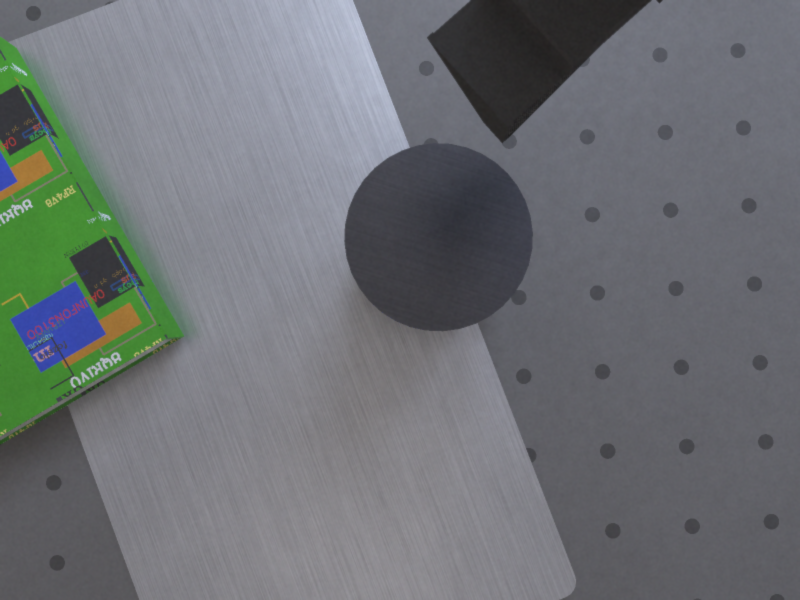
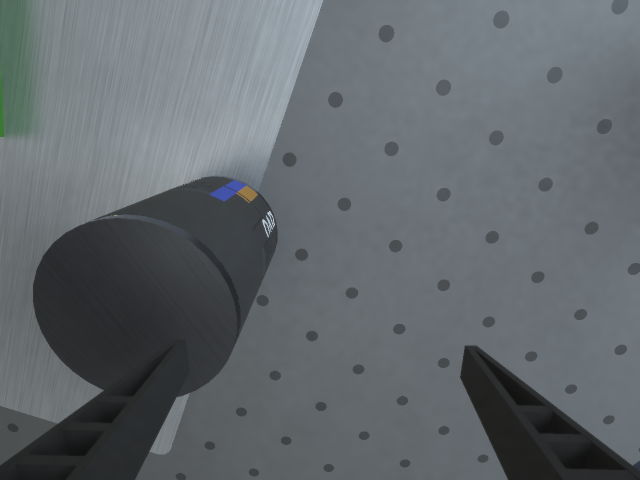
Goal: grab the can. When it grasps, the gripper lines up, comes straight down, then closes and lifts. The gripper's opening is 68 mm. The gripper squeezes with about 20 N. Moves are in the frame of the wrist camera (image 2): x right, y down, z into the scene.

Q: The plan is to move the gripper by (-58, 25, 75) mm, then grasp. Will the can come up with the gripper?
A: No
